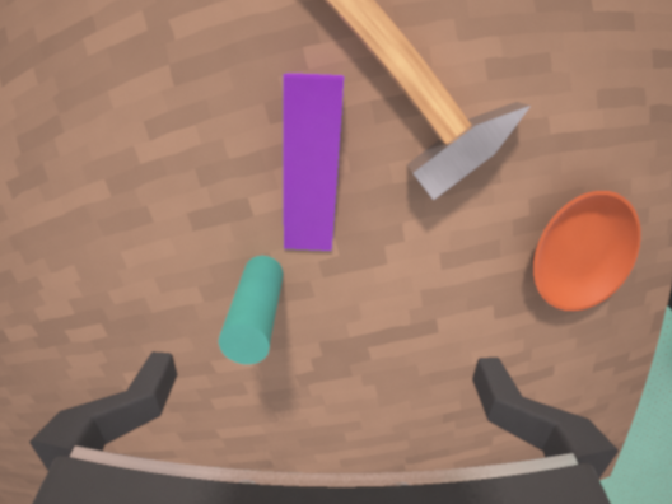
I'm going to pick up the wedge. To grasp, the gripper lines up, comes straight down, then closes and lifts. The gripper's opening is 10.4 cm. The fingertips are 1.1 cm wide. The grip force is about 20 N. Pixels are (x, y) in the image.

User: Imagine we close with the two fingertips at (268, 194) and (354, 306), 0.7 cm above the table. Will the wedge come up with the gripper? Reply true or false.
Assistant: false
